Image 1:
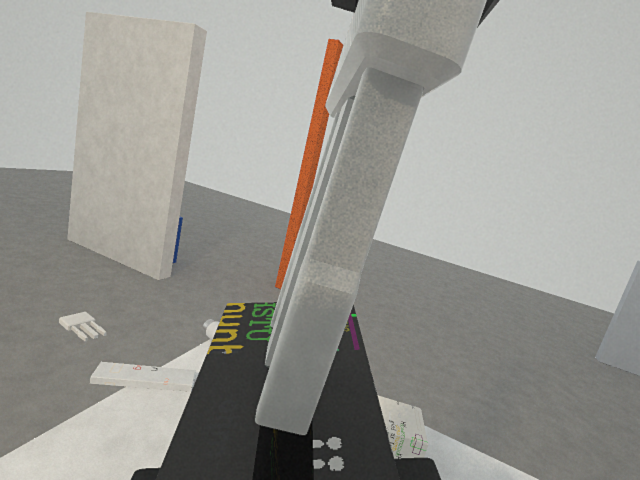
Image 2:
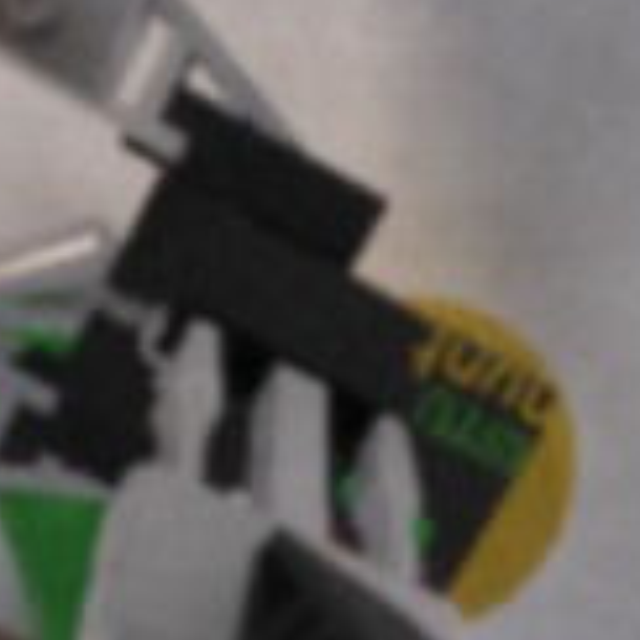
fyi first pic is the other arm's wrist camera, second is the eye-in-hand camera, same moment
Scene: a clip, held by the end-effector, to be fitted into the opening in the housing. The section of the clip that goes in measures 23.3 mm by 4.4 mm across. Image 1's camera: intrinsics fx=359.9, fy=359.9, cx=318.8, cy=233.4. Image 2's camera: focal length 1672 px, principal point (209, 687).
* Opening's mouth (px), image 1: (287, 400)
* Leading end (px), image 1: (284, 363)
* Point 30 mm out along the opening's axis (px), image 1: (277, 120)
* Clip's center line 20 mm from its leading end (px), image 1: (341, 187)
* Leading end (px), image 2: (290, 393)
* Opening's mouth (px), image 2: (284, 387)
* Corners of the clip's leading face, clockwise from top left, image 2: (195, 319), (406, 425), (380, 464), (172, 361)
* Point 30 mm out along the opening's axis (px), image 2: (283, 429)
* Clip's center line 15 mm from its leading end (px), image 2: (287, 477)
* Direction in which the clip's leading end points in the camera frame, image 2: [0.05, -0.59, 0.81]
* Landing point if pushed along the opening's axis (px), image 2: (290, 388)
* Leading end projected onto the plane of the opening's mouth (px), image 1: (286, 397)
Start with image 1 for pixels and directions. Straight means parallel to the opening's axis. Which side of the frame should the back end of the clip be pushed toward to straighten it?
Left
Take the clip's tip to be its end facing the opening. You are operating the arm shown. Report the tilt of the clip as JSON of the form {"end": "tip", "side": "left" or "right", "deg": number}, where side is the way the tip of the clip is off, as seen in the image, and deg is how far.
{"end": "tip", "side": "left", "deg": 19}
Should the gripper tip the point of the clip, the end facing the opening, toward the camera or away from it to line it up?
Away from it
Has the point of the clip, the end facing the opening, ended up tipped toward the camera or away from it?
Toward the camera
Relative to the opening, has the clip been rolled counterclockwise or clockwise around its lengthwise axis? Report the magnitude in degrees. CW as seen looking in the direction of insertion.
0°
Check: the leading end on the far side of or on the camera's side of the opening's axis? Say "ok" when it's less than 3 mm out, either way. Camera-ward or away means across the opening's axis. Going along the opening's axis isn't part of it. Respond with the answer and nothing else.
ok
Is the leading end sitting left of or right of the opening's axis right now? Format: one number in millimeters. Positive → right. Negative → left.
0
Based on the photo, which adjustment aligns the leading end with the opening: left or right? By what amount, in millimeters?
0 mm
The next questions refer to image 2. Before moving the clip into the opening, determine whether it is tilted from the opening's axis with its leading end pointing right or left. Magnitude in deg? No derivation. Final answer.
1° right
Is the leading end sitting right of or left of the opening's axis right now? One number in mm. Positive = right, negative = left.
0
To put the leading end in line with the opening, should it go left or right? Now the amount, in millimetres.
0 mm
